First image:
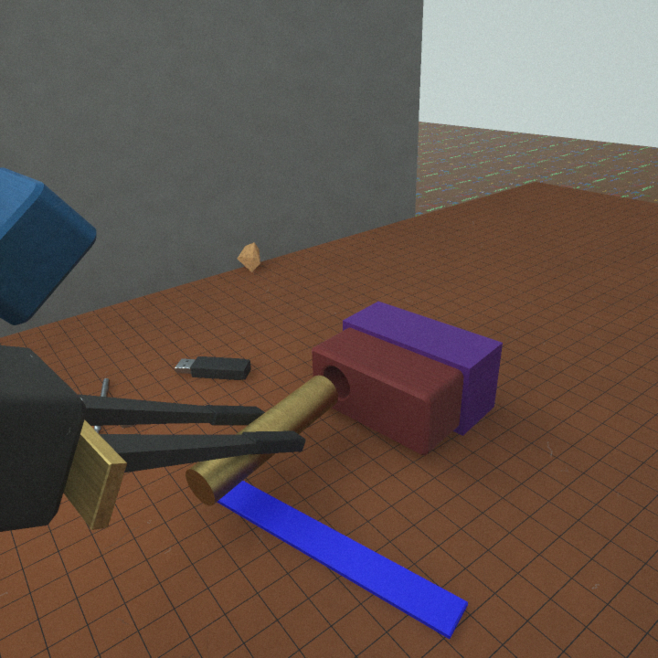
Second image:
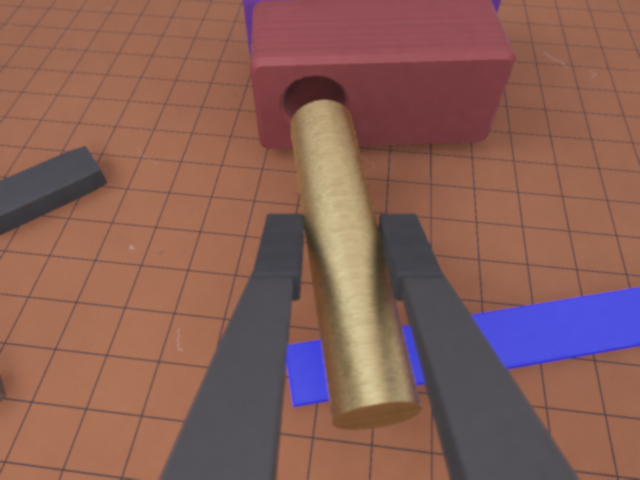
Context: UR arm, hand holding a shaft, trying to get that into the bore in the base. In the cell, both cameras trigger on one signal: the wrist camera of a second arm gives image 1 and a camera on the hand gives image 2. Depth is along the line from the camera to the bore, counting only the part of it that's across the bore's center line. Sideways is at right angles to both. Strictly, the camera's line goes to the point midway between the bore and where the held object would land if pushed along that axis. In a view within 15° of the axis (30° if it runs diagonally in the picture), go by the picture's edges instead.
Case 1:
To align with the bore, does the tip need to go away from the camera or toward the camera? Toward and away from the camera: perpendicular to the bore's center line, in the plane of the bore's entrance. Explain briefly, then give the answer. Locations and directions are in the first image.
The first image: tip at (324, 390), bore at (335, 383)
The second image: tip at (321, 124), bore at (314, 104)
Let g be the gap along the axis, d the offset away from the first image's camera, and s the offset downward in the first image
s ≈ 0.4 mm
In the first image it looks 7.6 mm out along the axis: 0.8 g + 0.61 d = 7.6
In the second image it looks 1.8 mm across the axis (right is positive): -0.74 d + 0.67 s = 1.8
Solving: g = 11.1 mm, d = -2.1 mm
Answer: away
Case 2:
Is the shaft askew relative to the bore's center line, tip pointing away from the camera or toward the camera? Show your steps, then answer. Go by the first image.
If it were straight, the shaft would be seen about 54° from end-on
It's seen about 51° from end-on
Its tail end leans 54 - 51 = 3° toward the camera, so its tip points away from the camera
Answer: away
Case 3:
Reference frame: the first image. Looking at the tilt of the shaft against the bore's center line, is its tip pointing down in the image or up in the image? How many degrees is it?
4° up
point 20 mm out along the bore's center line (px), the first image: (311, 398)
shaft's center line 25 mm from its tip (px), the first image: (295, 413)
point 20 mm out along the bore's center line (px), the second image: (316, 147)
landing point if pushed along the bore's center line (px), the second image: (319, 101)
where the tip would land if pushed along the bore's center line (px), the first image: (337, 382)
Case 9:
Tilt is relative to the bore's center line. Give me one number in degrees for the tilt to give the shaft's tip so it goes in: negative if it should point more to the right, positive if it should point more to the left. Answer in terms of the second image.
-5°
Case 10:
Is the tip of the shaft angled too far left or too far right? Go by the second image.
Too far left
